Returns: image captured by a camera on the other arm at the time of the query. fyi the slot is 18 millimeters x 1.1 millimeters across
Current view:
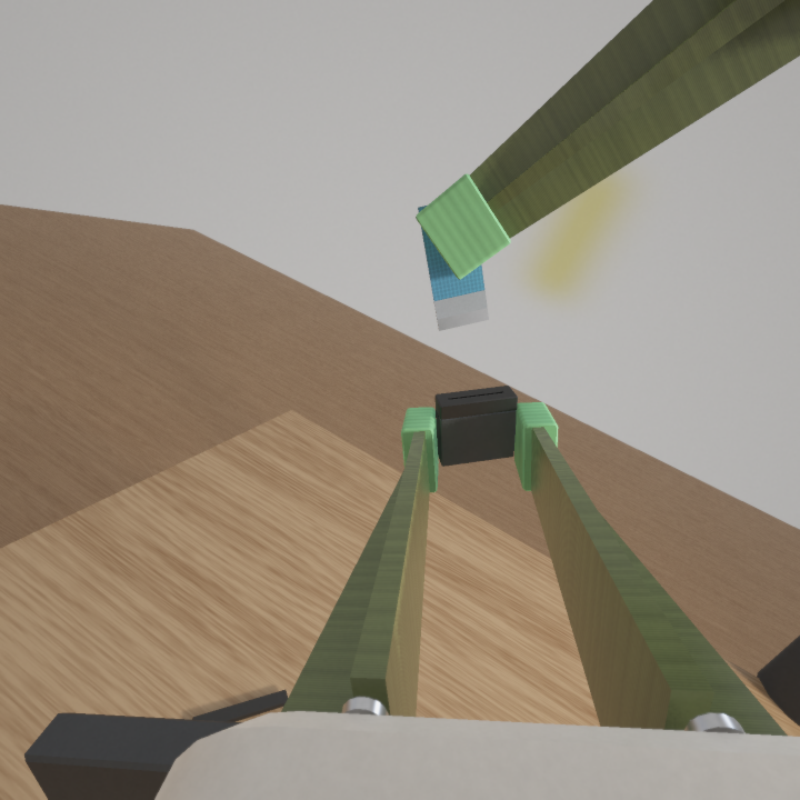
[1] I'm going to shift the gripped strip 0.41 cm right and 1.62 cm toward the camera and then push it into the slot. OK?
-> No. Swing the gripped strip's tail end 9° right and 7° toward the camera, pivoting on its tip. Then make that move, and guide it straight in.
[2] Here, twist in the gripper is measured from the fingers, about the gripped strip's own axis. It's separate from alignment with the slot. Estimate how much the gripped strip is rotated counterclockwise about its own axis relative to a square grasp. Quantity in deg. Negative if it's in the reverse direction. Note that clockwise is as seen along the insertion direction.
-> 19
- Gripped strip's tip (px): (463, 325)
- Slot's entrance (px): (475, 395)
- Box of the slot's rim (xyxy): [448, 390, 503, 399]
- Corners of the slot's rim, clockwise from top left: (448, 397), (502, 390), (503, 392), (449, 399)
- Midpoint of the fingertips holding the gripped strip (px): (441, 244)
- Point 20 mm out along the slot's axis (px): (476, 336)
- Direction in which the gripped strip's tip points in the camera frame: [0.20, 0.92, 0.34]
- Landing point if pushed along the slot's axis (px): (463, 373)
